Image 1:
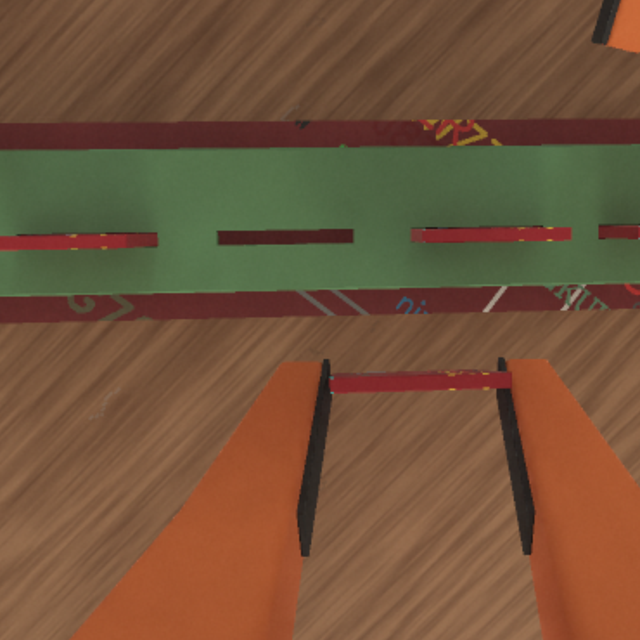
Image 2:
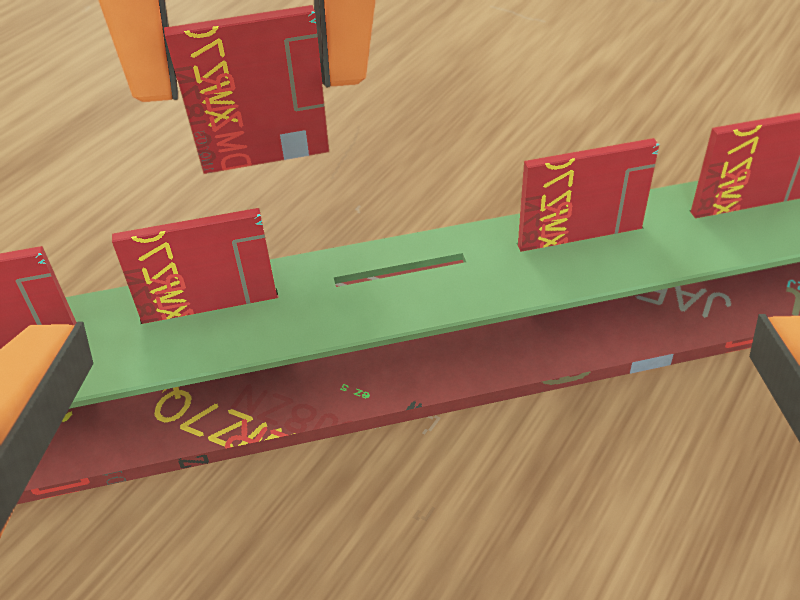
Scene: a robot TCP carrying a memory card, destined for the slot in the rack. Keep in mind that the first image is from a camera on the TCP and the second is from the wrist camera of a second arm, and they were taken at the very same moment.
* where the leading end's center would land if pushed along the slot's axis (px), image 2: (275, 208)
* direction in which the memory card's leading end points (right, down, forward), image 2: [0.01, 0.57, 0.82]
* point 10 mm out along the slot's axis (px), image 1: (281, 238)
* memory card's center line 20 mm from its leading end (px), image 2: (250, 77)
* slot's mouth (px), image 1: (285, 237)
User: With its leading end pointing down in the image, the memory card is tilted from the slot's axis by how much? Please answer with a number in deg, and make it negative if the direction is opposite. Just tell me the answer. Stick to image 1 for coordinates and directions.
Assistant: 10
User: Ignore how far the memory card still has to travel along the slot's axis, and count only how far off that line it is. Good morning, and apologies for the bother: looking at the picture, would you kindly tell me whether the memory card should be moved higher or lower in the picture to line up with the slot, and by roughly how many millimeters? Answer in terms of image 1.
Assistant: Higher, by 23.7 mm
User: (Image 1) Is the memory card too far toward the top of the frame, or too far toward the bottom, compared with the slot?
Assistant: Too far toward the bottom
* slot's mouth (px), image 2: (400, 269)
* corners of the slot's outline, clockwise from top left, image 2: (333, 277), (462, 253), (466, 262), (335, 287)
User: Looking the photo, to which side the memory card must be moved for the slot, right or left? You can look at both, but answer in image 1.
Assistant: Left
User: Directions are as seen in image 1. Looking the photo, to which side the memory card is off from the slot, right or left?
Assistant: Right
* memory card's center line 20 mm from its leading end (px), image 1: (413, 380)
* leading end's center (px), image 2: (266, 159)
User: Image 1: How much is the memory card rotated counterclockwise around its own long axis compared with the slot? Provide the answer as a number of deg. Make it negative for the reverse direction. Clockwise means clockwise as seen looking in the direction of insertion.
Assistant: 0
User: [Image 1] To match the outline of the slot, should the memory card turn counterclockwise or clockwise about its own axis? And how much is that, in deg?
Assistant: 0°
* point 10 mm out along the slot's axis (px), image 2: (398, 228)
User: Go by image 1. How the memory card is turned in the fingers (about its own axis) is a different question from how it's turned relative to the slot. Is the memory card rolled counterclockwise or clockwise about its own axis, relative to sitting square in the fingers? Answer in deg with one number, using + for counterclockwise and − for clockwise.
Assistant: 1
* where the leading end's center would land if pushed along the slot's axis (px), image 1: (398, 365)
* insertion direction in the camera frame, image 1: [-0.07, -0.15, 0.99]
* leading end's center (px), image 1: (402, 377)
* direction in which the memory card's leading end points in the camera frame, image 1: [-0.07, 0.02, 1.00]
